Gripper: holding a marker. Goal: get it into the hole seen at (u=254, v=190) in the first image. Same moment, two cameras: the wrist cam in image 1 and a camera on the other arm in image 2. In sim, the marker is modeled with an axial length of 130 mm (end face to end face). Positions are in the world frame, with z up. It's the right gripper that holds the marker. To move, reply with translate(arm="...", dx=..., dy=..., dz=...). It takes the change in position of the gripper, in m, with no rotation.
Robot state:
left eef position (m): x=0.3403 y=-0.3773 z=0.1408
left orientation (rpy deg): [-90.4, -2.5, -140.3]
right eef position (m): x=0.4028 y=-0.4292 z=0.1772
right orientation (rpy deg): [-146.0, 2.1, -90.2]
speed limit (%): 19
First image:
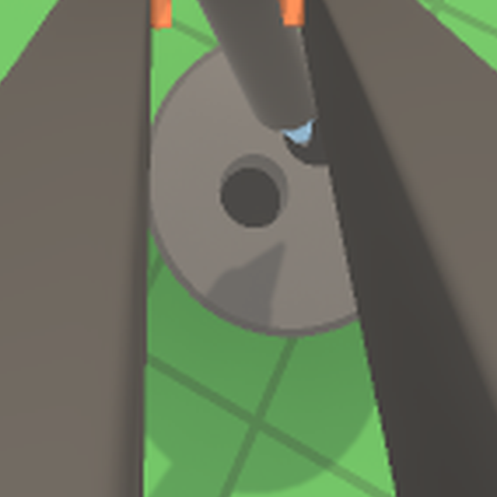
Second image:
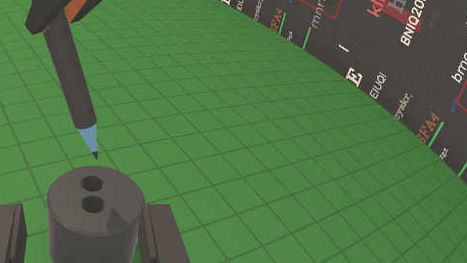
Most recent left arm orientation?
[-90.4, -2.5, -140.3]
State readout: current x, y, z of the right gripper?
x=0.4028 y=-0.4292 z=0.1772
